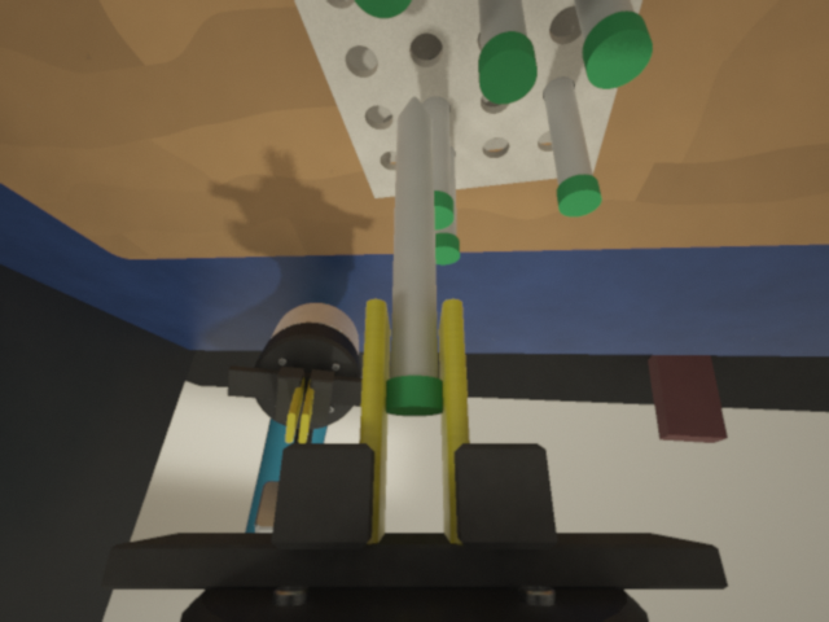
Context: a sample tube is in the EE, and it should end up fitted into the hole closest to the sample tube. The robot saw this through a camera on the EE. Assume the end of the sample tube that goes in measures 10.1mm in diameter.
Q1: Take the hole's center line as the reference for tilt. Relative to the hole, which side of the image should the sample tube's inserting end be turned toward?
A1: Right
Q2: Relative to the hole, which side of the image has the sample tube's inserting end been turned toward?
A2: Left
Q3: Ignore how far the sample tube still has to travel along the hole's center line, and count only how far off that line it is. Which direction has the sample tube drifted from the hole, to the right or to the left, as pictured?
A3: It has drifted to the left.
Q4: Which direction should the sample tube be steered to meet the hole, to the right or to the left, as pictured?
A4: It should be steered to the right.
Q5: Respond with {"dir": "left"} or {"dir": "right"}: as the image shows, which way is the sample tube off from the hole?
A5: {"dir": "left"}
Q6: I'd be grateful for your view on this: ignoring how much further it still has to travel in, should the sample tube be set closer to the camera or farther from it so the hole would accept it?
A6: farther
